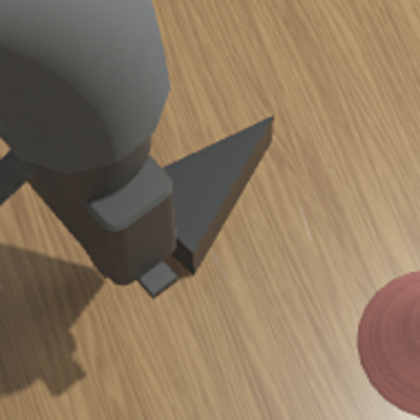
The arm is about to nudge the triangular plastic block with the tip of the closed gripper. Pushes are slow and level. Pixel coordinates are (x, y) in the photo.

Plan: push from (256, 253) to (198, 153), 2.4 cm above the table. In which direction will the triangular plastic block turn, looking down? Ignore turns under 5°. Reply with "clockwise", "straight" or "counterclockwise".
counterclockwise

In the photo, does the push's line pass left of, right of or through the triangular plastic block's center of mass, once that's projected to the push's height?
Right of it

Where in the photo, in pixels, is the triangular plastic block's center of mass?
(197, 196)

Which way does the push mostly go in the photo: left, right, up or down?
up
